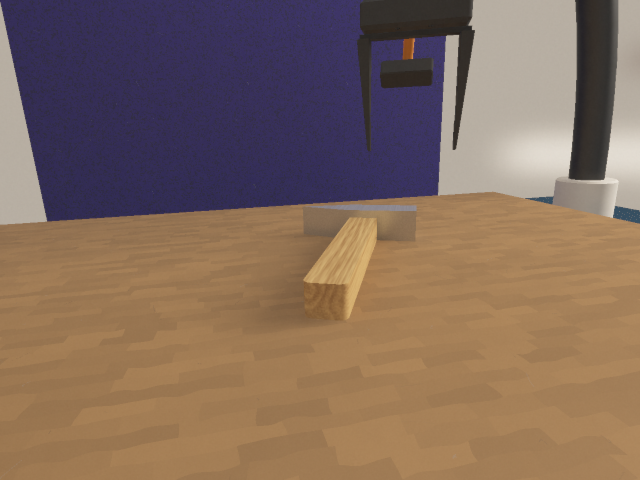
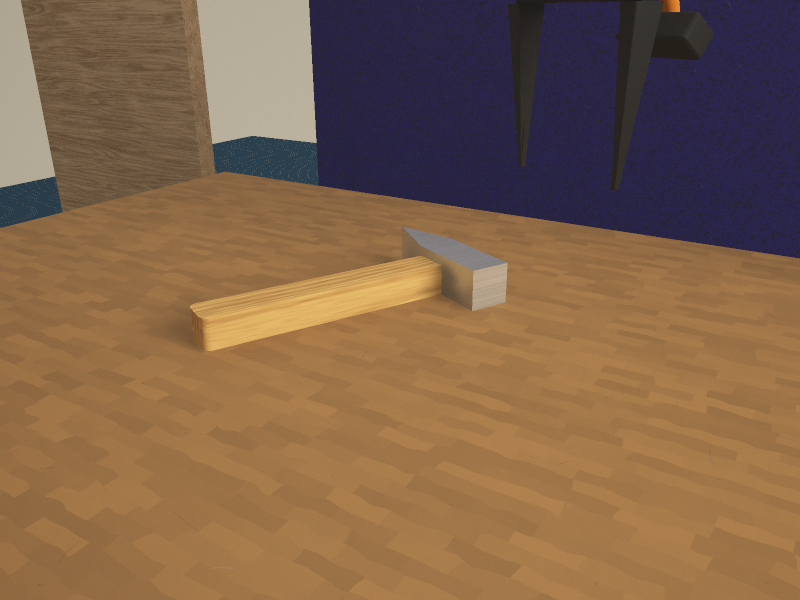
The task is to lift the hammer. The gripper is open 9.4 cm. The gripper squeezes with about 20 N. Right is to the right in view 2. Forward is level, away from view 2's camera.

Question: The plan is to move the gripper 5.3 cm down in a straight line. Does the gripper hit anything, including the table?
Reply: No.
